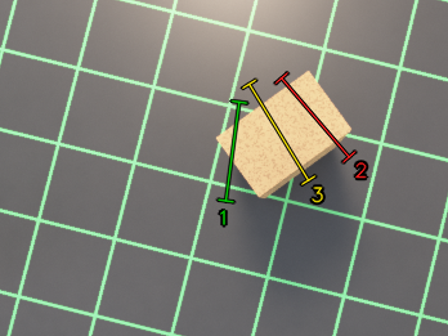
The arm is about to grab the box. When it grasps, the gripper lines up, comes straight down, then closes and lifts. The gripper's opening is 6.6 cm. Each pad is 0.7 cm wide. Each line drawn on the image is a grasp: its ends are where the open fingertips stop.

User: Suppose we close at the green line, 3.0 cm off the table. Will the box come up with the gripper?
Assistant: No.
